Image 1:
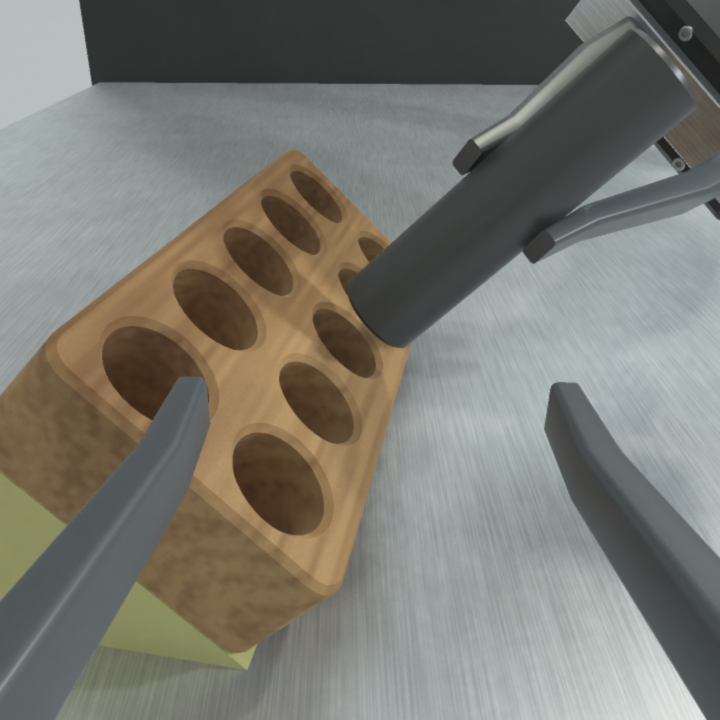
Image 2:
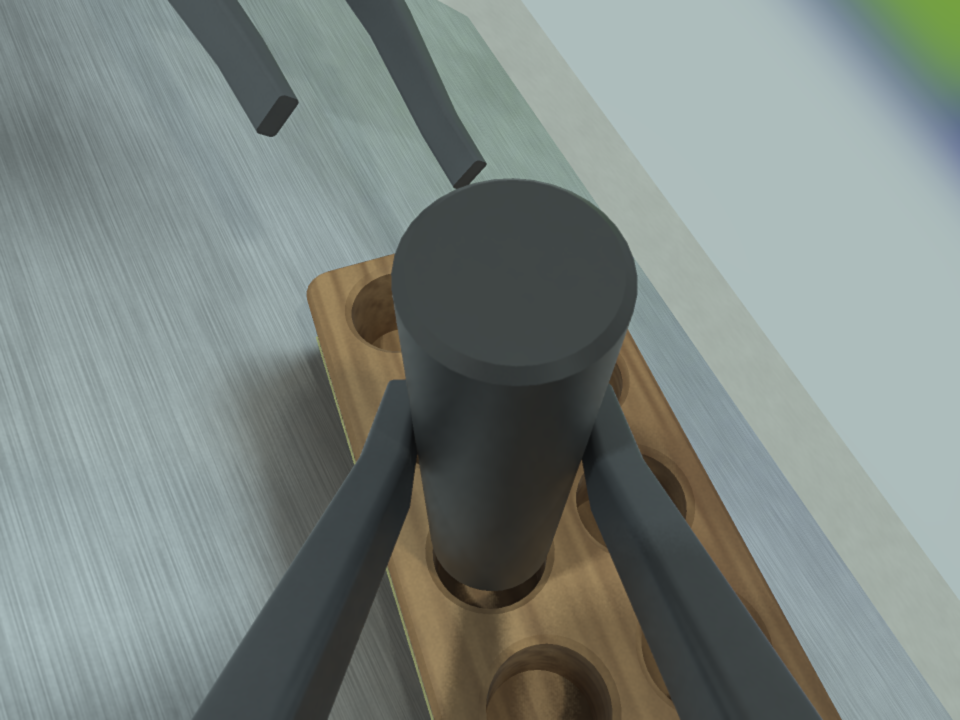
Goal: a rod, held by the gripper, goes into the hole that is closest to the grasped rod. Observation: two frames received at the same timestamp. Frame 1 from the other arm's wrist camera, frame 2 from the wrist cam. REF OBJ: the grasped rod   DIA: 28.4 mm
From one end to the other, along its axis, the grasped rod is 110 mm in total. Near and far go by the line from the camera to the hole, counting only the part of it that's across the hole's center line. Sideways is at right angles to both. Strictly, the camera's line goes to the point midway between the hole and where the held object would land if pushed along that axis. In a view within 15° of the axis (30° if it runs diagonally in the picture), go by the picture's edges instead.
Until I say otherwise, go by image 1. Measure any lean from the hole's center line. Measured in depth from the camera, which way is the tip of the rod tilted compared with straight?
Toward the camera
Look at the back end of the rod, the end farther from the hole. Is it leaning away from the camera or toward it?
Away
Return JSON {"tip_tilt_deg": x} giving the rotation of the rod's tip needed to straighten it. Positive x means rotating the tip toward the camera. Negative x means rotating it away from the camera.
{"tip_tilt_deg": -4}
